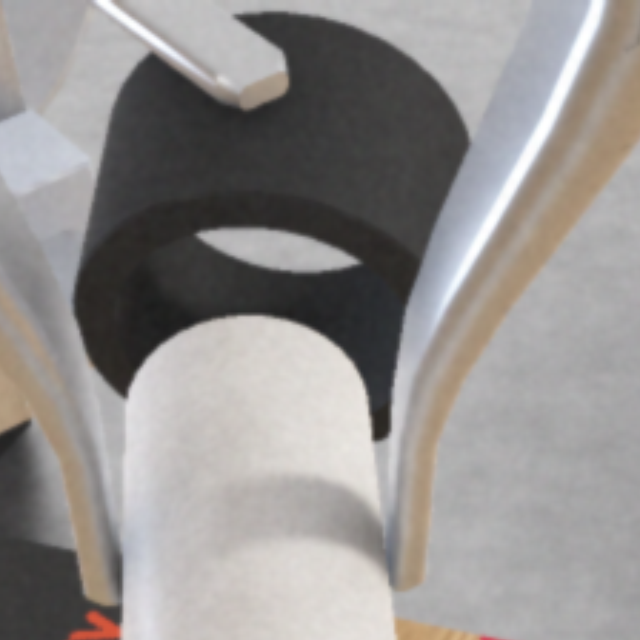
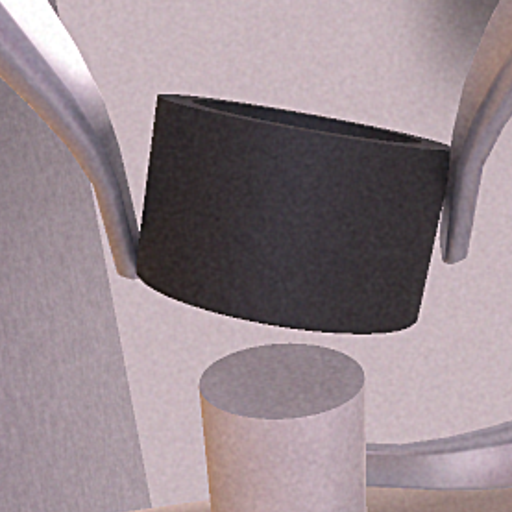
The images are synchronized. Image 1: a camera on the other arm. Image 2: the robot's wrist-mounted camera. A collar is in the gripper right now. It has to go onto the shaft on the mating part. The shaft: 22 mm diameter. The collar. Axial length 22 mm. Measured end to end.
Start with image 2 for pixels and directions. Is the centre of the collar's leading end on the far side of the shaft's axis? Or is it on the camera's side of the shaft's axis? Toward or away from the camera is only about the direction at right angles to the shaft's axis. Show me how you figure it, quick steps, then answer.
Image 2: leading end at (277, 293), shaft at (281, 378)
Image 1: leading end at (264, 339), shaft at (247, 419)
Let g be the gap along the axis, d the offset away from image 2's camera, and s the offset to the right in image 2
s ≈ 0.0 mm
In image 2 it looks 11.1 mm out along the axis: 0.89 g + 0.45 d = 11.1
In image 1 it looks 2.0 mm across the axis (right is positive): 1.0 d - 0.05 s = 2.0
Solving: g = 11.5 mm, d = 2.0 mm
Answer: far side

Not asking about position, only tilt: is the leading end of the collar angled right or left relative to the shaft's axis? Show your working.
Leading end at (277, 293)
20 mm back along its center line: (304, 134)
If it were straight, that would be at (269, 137)
The difference has a component of 36.2 px right
At about 8.24 px/mm, that's 36.2 / 8.24 = 4.4 mm
Its back end leans asin(4.4 / 20) = 13° that way, so its leading end points left
Answer: left

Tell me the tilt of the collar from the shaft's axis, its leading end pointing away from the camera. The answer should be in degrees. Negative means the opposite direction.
-10
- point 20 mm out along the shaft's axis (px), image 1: (240, 288)
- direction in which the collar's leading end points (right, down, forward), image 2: [-0.17, 0.93, 0.33]
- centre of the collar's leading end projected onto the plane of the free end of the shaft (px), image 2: (281, 372)
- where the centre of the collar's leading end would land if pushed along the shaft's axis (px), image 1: (269, 416)
